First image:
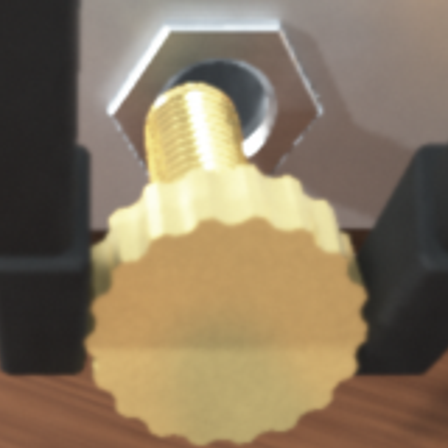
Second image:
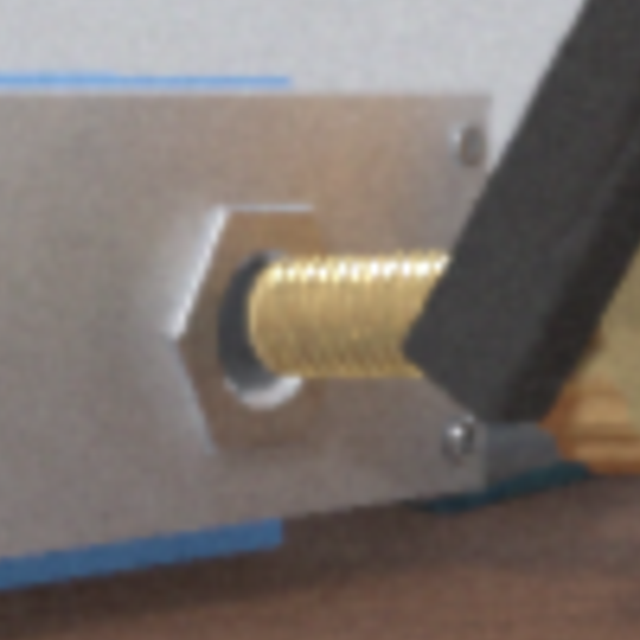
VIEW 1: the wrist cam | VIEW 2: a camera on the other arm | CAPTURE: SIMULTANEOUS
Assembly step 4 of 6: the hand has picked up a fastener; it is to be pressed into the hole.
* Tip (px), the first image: (191, 125)
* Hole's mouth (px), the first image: (215, 113)
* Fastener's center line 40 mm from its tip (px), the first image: (221, 308)
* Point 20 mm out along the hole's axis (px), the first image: (227, 206)
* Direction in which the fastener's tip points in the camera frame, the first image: [-0.01, -0.70, 0.71]
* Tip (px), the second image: (284, 318)
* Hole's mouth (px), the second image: (267, 328)
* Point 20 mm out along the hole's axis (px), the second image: (430, 343)
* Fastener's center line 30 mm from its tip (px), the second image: (544, 312)
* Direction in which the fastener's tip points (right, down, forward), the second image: [-0.74, 0.07, 0.67]
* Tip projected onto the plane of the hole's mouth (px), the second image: (244, 315)
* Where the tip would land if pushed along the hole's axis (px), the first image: (189, 104)
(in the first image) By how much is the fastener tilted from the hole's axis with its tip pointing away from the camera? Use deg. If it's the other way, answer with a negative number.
5
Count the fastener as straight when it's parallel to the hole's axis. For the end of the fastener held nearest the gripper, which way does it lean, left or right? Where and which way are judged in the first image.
right
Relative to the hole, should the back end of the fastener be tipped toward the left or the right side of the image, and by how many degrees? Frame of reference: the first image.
Toward the left side, 2 degrees
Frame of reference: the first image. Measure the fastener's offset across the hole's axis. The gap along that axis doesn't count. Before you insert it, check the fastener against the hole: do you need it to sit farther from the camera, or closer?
Farther
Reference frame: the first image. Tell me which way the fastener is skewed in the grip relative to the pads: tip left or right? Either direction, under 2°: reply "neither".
neither
